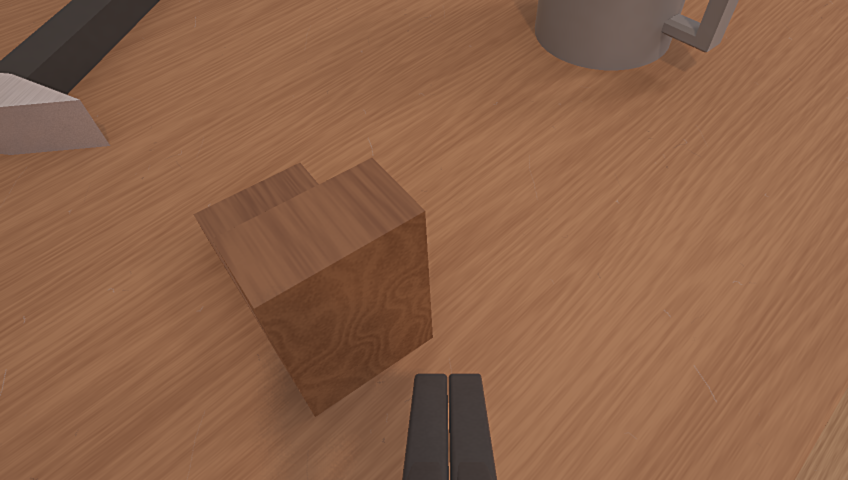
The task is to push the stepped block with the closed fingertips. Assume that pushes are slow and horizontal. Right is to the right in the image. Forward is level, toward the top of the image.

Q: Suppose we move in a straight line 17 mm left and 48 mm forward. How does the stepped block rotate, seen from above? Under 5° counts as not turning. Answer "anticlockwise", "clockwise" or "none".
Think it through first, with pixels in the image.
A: The push goes from (448, 391) to (385, 231).
In the image, it goes mostly up.
The center of mass is at (319, 277). Projected to the push's height, it's at (293, 202).
The push's line passes right of the center of mass.
Pushing up, right of the center of mass, turns it counterclockwise.
Answer: anticlockwise

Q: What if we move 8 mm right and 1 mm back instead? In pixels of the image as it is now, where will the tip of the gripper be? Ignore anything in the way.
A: (482, 395)

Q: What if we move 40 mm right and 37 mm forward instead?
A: (593, 257)

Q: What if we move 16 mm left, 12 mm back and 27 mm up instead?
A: (357, 397)

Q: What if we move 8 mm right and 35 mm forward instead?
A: (475, 264)

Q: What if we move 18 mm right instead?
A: (526, 390)
